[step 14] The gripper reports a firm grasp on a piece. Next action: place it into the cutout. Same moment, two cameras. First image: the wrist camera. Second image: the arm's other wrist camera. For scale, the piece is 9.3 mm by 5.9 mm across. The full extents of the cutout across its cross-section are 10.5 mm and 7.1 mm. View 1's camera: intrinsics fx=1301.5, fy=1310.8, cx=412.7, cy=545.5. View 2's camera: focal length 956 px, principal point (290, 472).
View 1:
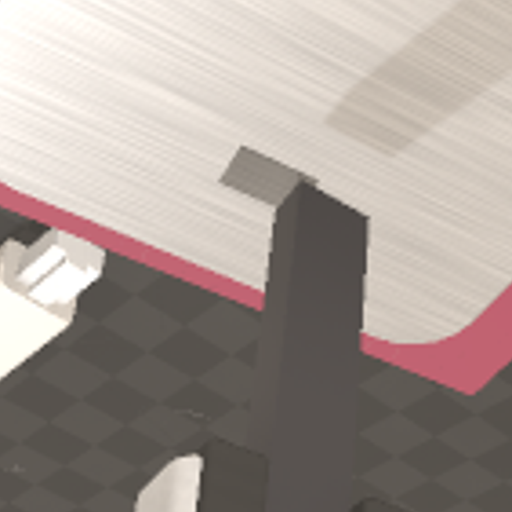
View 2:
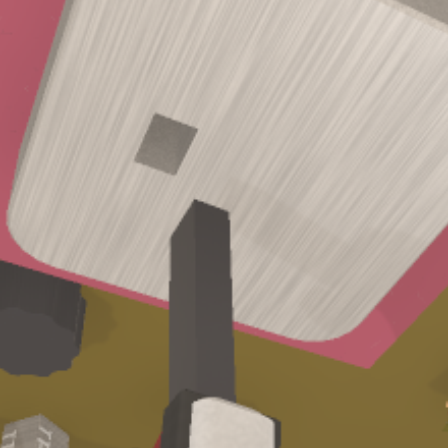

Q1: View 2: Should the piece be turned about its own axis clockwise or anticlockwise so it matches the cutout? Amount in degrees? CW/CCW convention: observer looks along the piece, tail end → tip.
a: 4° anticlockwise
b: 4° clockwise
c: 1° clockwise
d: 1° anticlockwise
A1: a
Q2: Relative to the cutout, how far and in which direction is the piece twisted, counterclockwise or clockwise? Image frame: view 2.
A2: It's twisted 4° clockwise.
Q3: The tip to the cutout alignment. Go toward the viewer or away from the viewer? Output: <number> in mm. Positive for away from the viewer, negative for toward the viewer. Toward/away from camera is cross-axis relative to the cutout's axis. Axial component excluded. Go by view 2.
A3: -6.2
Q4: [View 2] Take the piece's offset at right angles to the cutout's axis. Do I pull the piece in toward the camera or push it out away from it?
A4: Pull it in toward the camera, 6.2 mm.
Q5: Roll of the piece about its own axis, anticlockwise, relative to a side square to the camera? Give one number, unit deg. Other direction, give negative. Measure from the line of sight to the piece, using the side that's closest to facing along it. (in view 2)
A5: -26
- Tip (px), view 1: (322, 214)
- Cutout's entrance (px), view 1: (268, 181)
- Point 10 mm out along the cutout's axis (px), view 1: (261, 241)
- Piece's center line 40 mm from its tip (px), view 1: (295, 493)
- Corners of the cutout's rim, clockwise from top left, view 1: (241, 144), (319, 180), (293, 215), (217, 182)
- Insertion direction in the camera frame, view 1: [0.03, -0.86, 0.51]
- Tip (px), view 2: (199, 224)
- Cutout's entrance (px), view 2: (165, 145)
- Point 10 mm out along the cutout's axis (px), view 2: (161, 191)
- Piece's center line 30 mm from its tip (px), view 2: (201, 380)
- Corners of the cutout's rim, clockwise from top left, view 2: (154, 112), (198, 129), (175, 176), (133, 161)
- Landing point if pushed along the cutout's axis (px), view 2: (202, 179)
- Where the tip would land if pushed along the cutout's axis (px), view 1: (327, 154)
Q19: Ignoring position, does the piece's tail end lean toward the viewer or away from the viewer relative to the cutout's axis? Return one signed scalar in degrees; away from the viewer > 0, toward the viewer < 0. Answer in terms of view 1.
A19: -3
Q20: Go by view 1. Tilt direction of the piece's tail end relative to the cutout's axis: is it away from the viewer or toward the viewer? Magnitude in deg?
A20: Toward, 3°
